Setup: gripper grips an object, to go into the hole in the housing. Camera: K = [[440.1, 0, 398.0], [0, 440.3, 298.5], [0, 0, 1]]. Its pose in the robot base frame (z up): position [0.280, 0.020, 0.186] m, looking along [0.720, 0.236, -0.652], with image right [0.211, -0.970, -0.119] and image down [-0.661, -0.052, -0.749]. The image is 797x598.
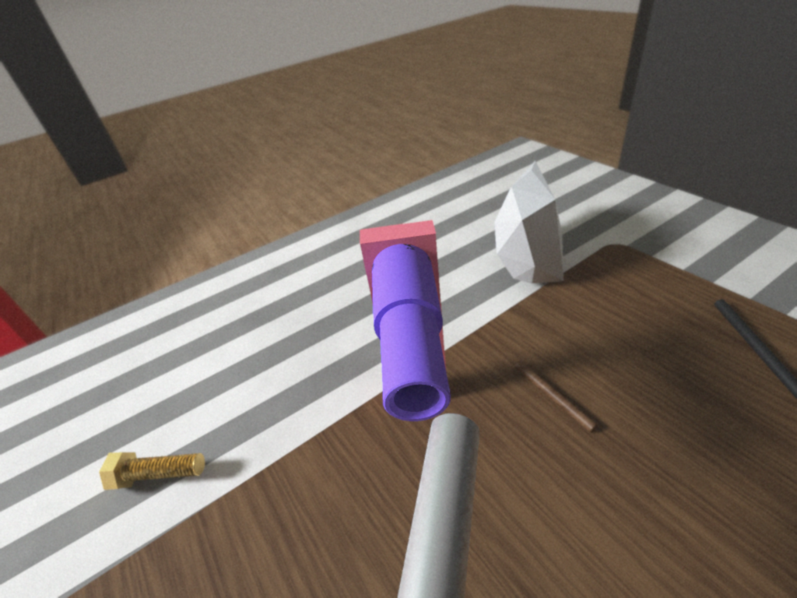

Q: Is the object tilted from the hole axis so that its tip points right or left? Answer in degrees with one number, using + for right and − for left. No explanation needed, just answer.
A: 16
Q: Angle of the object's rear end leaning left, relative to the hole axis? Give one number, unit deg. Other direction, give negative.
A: 16
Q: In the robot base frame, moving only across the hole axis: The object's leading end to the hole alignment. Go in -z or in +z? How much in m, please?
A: 0.001 m -z
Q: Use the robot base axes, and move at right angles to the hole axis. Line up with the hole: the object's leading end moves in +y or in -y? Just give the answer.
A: +y
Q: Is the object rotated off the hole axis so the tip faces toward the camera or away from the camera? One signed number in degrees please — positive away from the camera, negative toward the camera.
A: 4
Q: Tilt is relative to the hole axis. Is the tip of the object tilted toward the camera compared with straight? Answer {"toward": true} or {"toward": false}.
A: {"toward": false}
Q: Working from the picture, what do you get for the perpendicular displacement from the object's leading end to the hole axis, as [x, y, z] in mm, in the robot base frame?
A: [-2.4, 8.6, -1.2]
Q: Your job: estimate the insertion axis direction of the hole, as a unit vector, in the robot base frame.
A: [0.96, 0.27, 0.00]
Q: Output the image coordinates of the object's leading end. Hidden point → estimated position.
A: [455, 427]
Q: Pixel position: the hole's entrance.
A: [417, 402]
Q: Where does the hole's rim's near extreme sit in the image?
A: [414, 388]
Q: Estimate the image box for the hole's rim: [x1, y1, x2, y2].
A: [394, 387, 440, 416]
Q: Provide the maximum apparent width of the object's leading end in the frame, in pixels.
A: 43
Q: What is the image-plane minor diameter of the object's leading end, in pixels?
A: 26
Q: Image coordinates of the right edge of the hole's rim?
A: [440, 399]
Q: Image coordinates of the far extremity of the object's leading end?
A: [456, 440]
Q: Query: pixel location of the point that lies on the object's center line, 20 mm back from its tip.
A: [444, 503]
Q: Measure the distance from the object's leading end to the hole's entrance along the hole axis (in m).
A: 0.010
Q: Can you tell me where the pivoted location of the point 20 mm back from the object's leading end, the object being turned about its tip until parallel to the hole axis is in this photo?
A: [470, 507]
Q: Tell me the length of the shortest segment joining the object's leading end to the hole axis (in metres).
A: 0.009
